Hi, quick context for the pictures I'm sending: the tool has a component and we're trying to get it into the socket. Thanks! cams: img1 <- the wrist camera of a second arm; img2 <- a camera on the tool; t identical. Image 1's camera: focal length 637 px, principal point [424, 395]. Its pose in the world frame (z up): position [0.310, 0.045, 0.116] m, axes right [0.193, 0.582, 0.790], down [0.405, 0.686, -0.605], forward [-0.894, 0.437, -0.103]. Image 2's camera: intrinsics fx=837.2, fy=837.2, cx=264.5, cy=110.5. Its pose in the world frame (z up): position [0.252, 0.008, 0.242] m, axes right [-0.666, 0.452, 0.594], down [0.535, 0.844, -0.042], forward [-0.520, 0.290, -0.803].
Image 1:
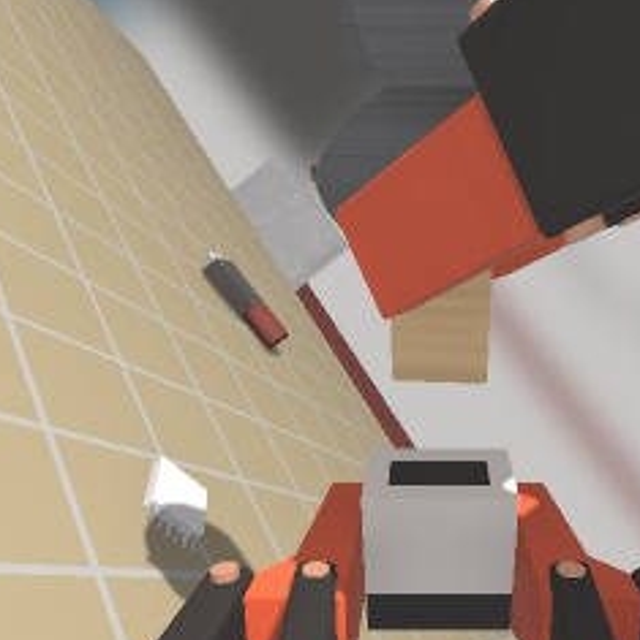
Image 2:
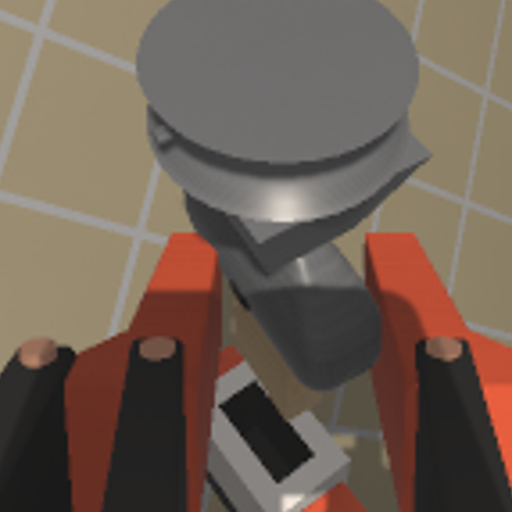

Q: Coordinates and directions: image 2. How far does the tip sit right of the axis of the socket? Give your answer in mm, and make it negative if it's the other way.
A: +3
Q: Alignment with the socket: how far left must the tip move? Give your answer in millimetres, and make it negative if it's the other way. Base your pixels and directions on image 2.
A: +3
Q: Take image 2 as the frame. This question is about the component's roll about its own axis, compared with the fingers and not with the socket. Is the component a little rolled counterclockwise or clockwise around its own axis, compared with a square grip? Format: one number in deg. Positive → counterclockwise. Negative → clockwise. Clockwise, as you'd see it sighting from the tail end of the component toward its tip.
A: +32
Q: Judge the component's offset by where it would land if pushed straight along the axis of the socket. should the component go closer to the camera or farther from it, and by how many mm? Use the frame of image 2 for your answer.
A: closer to the camera, 2 mm
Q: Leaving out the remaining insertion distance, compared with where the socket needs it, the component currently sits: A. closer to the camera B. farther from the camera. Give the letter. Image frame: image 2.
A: B
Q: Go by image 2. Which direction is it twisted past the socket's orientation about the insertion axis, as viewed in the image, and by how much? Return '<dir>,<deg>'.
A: clockwise,6
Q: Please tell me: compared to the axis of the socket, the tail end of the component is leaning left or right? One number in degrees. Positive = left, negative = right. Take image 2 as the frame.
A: 0
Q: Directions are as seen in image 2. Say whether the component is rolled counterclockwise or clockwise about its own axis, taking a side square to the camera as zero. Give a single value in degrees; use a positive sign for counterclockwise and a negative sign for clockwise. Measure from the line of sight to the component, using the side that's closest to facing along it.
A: +32
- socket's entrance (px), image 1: [438, 472]
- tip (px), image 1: [440, 375]
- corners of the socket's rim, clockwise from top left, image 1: [390, 460], [486, 460], [490, 484], [388, 484]
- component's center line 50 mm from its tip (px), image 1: [443, 112]
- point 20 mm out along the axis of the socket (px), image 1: [439, 388]
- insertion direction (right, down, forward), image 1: [0.00, 0.91, 0.41]
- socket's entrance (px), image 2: [265, 429]
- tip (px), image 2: [277, 374]
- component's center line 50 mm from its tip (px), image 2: [277, 221]
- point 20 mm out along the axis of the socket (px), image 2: [264, 386]
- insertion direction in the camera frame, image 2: [0.01, 0.70, 0.71]
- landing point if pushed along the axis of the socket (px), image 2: [277, 422]
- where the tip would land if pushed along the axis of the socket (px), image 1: [439, 465]
